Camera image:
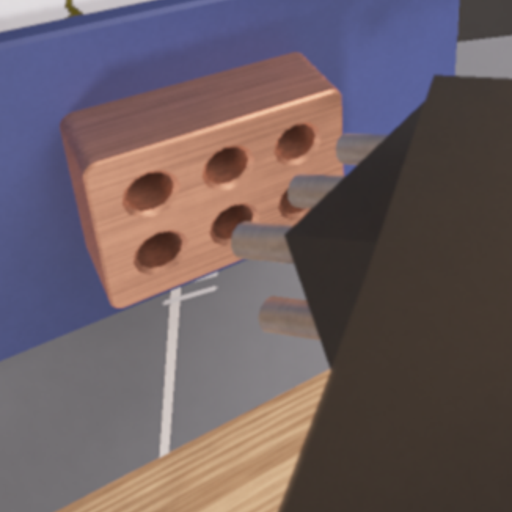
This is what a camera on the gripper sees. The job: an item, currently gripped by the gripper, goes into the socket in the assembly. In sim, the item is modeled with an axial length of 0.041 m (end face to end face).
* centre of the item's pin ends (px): x=310, y=225
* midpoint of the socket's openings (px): x=231, y=196
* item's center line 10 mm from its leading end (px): x=366, y=230
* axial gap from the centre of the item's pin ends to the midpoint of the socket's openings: 20 mm
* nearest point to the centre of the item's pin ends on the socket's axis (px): x=283, y=273
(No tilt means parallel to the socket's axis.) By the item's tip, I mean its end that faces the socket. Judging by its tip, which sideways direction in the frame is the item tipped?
Left
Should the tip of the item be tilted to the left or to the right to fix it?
The tip should be tilted to the right.
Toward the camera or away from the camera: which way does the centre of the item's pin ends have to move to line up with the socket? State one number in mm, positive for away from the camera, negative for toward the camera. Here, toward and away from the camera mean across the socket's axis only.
5
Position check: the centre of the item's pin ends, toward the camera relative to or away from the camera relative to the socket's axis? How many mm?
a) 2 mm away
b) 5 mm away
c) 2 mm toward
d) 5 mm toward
d
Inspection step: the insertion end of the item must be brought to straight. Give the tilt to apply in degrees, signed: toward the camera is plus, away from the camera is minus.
8°
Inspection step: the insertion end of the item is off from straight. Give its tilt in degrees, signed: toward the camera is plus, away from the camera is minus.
-8°
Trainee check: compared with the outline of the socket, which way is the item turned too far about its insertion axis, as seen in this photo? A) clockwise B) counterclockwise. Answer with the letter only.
B
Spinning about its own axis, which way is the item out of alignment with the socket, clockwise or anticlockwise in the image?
It's out anticlockwise.
